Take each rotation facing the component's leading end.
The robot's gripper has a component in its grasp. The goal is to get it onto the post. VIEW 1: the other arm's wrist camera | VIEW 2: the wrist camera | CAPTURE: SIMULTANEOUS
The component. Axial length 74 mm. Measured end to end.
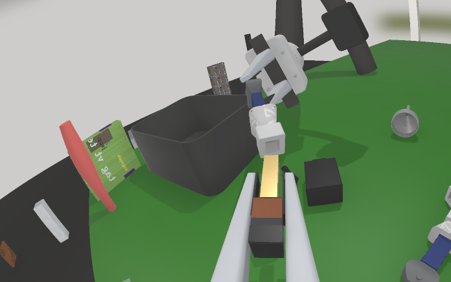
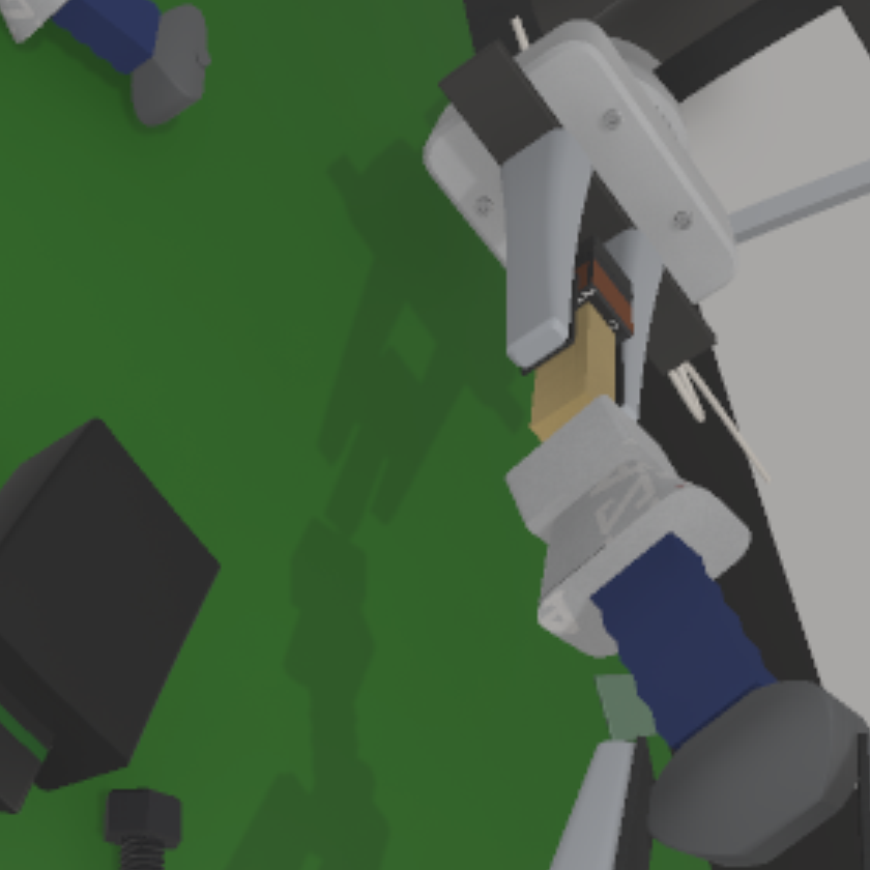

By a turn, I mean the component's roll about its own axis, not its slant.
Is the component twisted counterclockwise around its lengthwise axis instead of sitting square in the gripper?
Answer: No

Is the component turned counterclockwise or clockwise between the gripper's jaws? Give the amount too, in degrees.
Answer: Clockwise, 25.3 deg
